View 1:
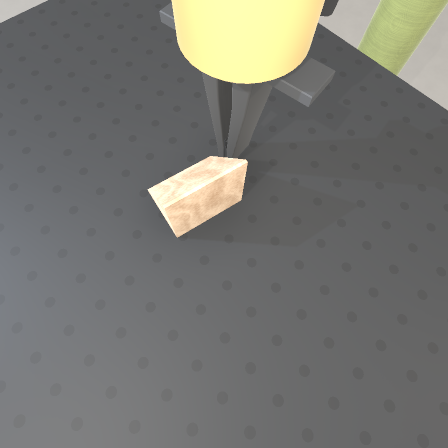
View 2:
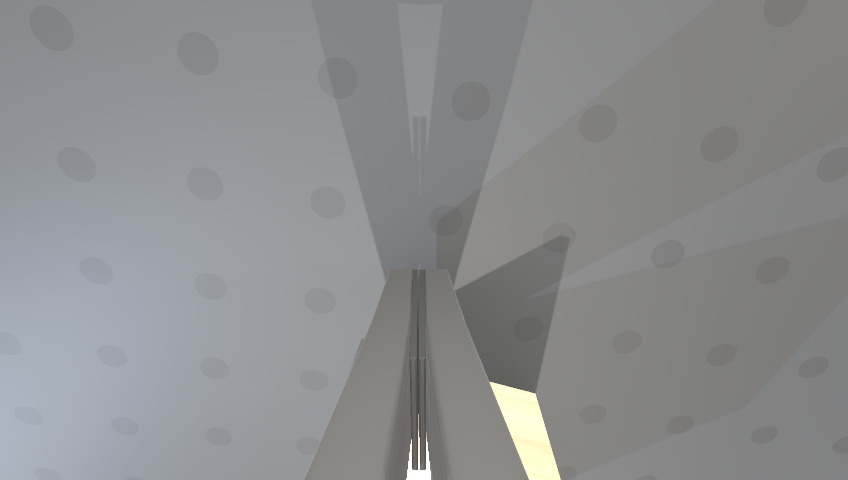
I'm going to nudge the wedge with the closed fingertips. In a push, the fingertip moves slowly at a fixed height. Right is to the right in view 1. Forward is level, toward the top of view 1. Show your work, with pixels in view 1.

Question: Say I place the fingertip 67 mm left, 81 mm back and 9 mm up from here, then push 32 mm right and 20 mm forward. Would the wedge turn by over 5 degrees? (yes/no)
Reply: Center of mass: [197, 191]
Path: [128, 250] to [182, 220]
Looking along the push, its line passes 13 mm right of the center of mass.
Pushing on the right turns it counterclockwise.
Answer: yes
